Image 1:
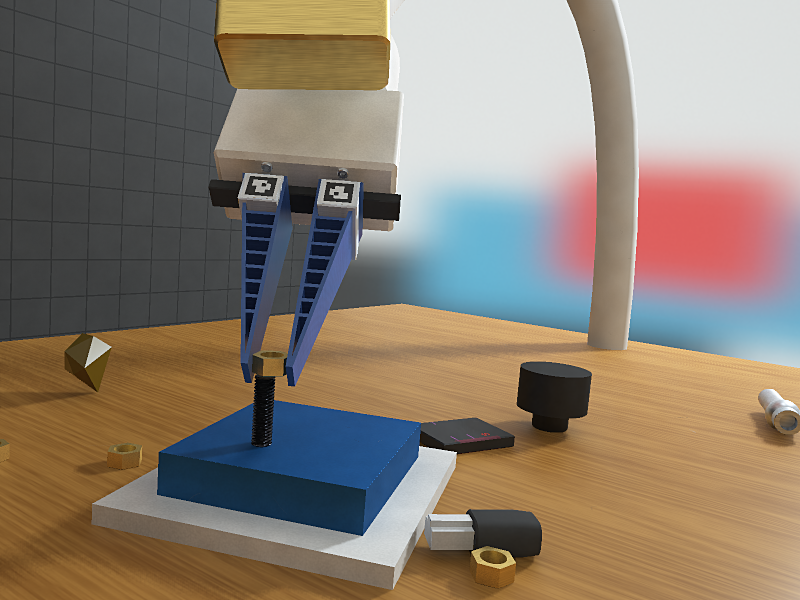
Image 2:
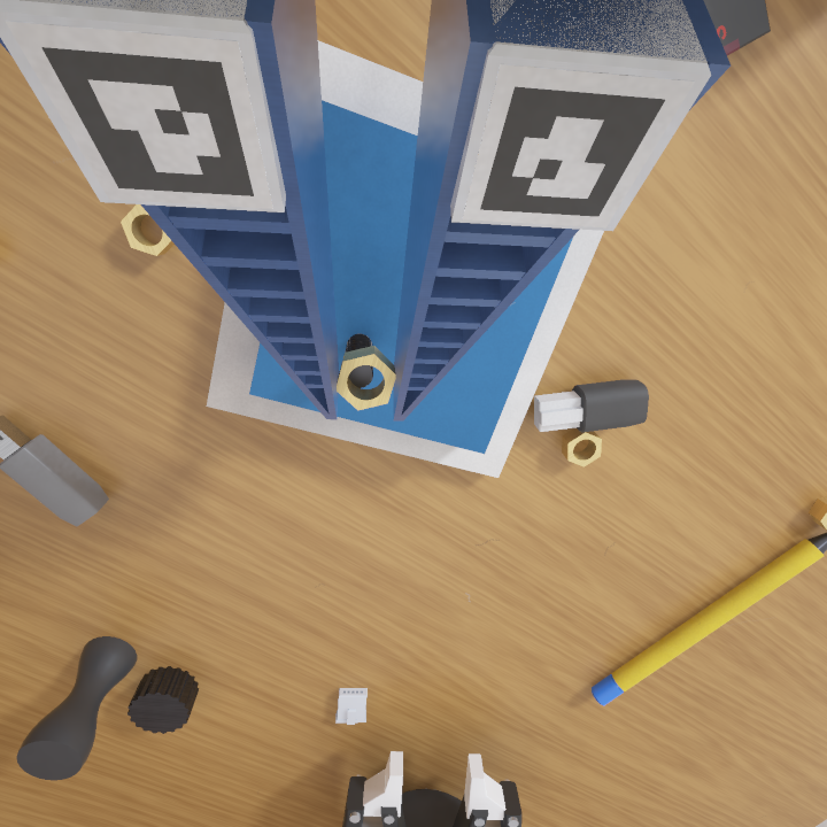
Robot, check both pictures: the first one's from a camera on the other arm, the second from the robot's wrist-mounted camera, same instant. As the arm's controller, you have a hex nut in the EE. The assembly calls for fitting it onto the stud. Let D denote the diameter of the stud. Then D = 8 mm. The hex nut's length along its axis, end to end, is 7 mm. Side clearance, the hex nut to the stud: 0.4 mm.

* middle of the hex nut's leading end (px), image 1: [271, 372]
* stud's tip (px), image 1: [265, 375]
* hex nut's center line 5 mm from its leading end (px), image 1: [272, 359]
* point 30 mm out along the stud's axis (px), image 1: [269, 296]
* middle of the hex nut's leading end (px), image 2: [366, 372]
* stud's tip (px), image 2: [357, 374]
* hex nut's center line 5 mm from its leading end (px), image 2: [366, 380]
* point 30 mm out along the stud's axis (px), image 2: [354, 422]
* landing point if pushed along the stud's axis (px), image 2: [366, 371]
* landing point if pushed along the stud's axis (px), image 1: [271, 375]
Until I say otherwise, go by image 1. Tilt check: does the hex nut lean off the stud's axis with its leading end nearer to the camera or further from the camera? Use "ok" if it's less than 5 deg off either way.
ok
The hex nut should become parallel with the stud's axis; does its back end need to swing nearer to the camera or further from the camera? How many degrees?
2 deg further
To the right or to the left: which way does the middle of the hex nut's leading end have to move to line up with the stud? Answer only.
left
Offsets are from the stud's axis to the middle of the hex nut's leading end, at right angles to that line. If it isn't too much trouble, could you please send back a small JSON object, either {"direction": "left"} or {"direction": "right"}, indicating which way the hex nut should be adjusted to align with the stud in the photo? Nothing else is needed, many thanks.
{"direction": "left"}
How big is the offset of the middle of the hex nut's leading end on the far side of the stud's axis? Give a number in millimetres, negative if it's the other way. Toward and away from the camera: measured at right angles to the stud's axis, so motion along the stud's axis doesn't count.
0
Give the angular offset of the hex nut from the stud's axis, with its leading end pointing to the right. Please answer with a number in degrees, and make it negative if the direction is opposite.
1
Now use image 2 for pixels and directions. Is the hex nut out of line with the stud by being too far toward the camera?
Yes
